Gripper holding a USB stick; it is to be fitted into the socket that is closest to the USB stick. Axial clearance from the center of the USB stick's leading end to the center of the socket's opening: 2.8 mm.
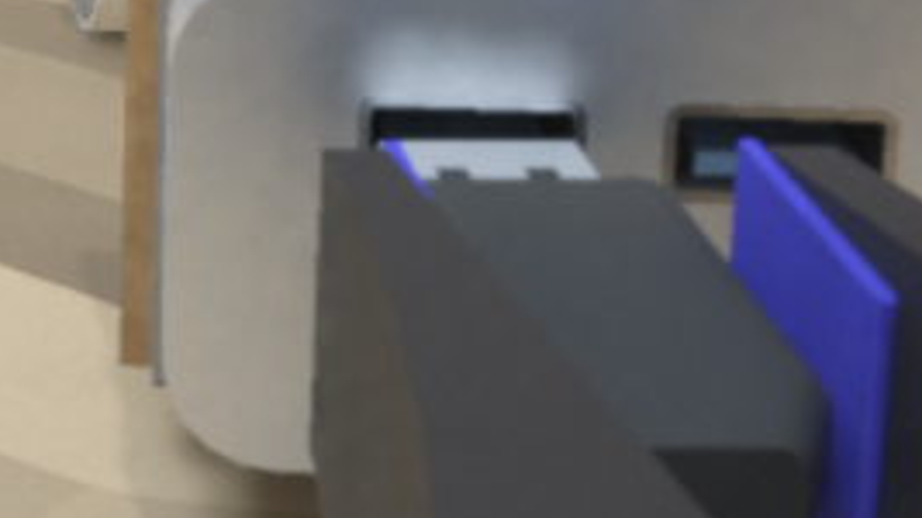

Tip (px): [474, 174]
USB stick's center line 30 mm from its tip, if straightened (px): [534, 362]
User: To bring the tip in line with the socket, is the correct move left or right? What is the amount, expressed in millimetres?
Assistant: Right, 0.3 mm
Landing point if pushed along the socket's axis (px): [470, 160]
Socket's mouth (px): [470, 145]
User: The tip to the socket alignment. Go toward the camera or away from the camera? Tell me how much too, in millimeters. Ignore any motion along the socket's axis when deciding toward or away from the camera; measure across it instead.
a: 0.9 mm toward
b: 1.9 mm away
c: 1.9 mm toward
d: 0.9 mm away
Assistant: a
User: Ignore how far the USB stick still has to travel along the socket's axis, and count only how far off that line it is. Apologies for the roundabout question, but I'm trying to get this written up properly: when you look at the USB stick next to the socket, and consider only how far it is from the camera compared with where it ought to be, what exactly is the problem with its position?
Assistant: It's too far from the camera
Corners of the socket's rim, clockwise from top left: [370, 104], [575, 110], [571, 187], [367, 179]
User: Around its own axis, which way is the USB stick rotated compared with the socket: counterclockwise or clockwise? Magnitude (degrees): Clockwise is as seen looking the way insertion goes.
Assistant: 0 degrees
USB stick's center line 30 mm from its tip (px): [601, 381]
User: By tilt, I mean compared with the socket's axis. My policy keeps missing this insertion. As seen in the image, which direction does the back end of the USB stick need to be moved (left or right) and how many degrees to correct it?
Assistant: Left, 6 degrees
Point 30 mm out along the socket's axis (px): [528, 324]
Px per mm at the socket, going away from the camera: 15.4
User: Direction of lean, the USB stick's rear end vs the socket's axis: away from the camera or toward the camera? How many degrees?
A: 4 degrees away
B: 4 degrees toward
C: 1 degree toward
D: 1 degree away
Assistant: A
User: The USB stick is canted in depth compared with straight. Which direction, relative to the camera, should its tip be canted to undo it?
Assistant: Away from the camera
